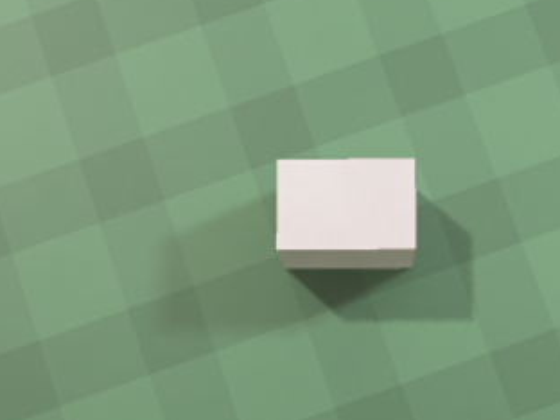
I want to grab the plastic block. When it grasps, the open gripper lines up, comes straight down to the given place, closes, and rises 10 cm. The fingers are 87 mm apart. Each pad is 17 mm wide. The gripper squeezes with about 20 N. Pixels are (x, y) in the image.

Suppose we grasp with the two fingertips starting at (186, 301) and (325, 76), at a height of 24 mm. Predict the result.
A finger catches its edge, and pushes it aside.
